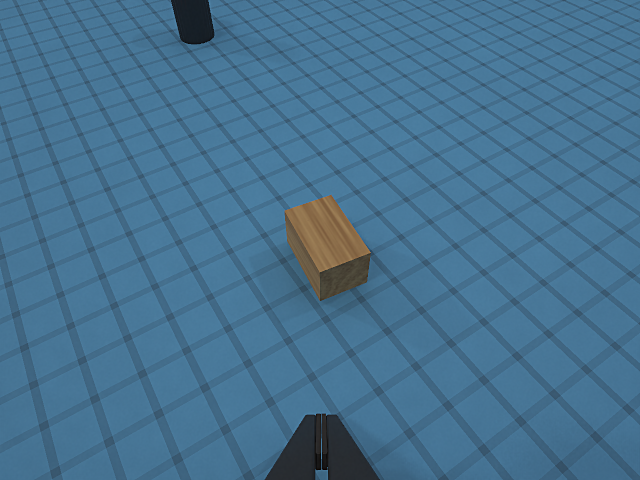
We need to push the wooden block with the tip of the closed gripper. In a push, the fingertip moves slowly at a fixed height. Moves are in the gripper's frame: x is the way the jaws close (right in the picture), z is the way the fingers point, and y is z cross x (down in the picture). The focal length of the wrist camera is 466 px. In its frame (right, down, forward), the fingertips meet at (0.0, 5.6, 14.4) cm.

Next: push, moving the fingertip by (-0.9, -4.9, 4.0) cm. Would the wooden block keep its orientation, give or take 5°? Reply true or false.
true
